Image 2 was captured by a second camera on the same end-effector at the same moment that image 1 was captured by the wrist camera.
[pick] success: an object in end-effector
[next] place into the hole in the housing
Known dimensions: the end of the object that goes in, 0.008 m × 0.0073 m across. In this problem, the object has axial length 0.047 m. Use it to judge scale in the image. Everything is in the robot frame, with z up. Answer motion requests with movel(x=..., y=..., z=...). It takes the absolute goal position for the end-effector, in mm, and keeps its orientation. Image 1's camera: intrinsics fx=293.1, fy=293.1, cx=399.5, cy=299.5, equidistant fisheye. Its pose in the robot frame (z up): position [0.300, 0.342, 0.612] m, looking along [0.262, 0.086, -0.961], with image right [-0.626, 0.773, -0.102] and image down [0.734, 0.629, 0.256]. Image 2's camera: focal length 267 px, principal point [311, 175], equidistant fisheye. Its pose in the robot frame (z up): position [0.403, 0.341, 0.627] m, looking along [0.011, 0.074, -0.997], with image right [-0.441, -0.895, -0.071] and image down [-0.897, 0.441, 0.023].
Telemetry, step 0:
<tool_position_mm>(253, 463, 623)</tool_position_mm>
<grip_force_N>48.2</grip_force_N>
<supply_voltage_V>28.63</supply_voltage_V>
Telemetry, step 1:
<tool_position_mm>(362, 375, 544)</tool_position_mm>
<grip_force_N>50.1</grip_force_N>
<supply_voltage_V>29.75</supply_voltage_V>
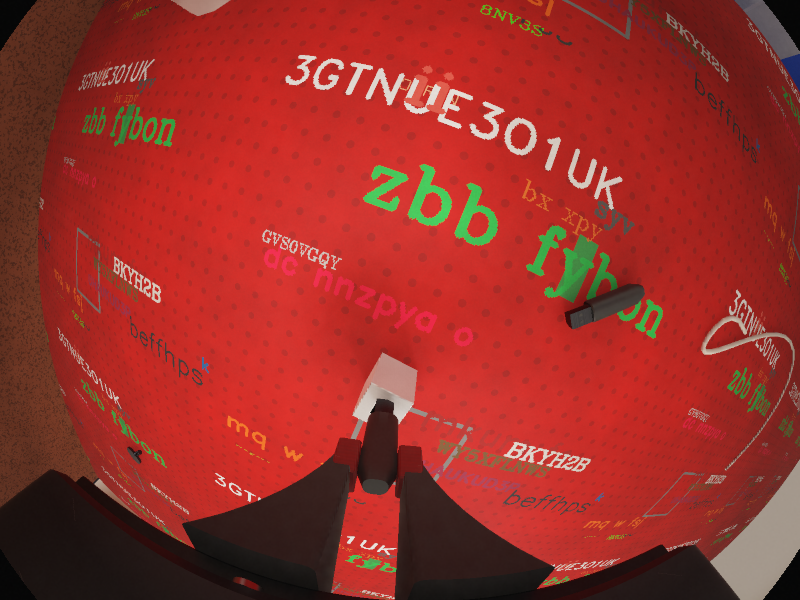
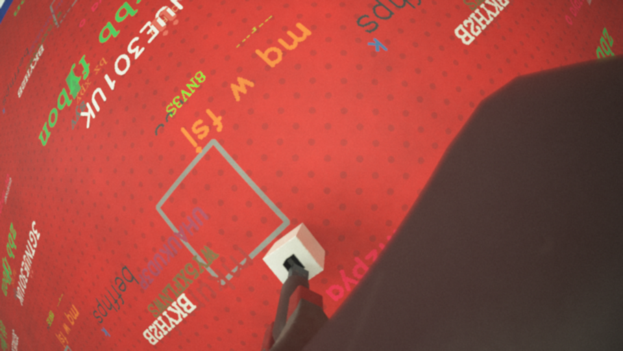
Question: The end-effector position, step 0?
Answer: (253, 463, 623)
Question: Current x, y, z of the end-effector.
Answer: (362, 375, 544)
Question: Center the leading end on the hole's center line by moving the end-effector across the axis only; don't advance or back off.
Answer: movel(x=366, y=376, z=544)
